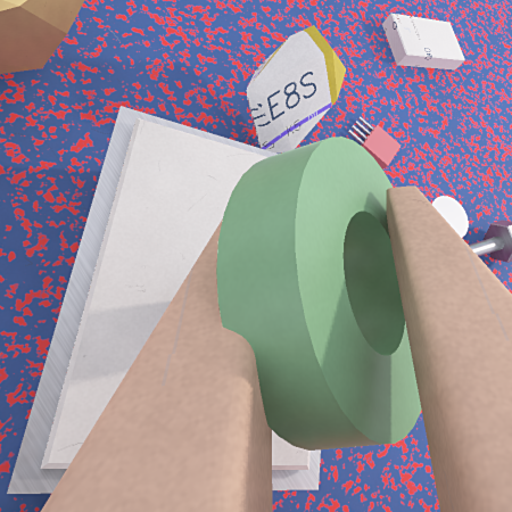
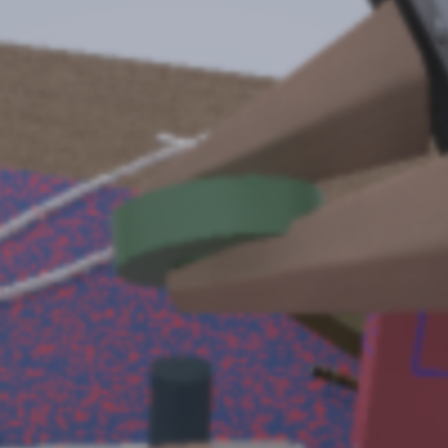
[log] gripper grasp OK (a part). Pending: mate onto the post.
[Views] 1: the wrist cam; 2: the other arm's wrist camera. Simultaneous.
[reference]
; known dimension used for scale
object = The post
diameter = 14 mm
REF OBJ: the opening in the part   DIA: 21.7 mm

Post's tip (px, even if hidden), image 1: (262, 286)
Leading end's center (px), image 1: (312, 294)
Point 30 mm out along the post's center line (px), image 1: (329, 234)
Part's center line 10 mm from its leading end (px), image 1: (369, 282)
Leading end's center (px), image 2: (222, 264)
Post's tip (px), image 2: (181, 368)
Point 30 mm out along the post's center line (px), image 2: (186, 235)
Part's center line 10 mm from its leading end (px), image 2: (217, 216)
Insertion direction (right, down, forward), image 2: [-0.03, 0.85, 0.52]
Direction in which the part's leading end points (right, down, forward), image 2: [0.09, 0.99, -0.04]
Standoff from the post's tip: 2.3 cm
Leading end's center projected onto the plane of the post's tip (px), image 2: (216, 366)
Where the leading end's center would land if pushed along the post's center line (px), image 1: (261, 326)
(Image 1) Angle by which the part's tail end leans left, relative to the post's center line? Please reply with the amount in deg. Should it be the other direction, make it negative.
-34
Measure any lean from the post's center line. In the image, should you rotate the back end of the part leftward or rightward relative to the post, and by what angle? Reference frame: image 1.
Leftward, 34°
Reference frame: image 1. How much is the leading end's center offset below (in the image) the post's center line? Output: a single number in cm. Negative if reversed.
0.8
